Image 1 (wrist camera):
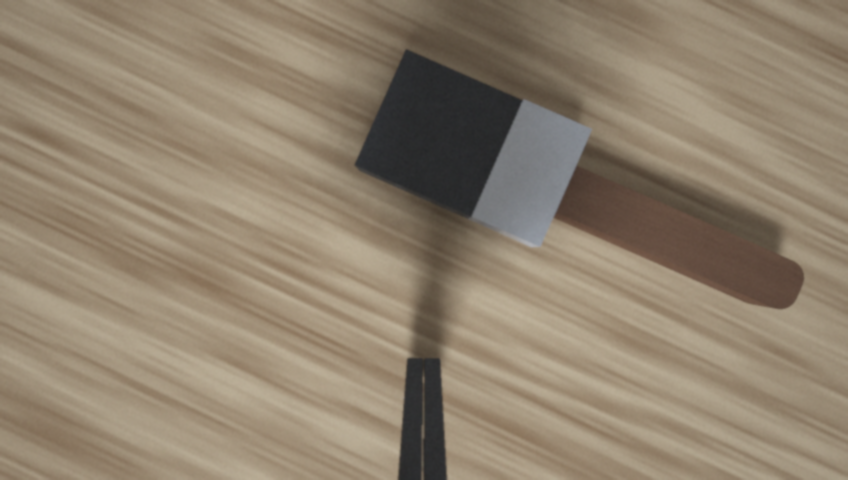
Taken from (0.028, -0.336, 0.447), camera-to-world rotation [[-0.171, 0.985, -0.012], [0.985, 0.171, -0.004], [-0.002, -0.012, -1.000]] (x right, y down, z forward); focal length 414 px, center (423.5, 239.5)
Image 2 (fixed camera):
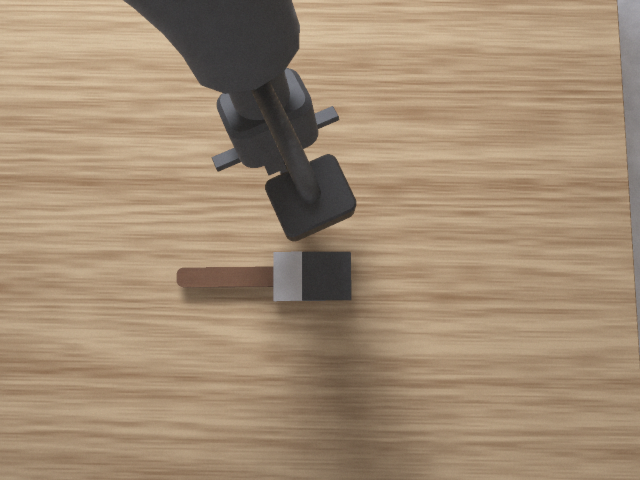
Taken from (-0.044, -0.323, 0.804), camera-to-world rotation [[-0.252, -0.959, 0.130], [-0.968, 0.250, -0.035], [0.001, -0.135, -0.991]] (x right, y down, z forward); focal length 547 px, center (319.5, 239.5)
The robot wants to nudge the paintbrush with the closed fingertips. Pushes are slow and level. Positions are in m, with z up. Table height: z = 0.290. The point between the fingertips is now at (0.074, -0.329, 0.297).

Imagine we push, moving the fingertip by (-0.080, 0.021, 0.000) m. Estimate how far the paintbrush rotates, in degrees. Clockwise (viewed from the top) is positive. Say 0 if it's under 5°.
19

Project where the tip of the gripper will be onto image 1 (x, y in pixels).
(518, 164)

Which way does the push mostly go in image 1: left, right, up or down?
up

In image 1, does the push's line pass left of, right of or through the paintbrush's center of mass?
Left of it
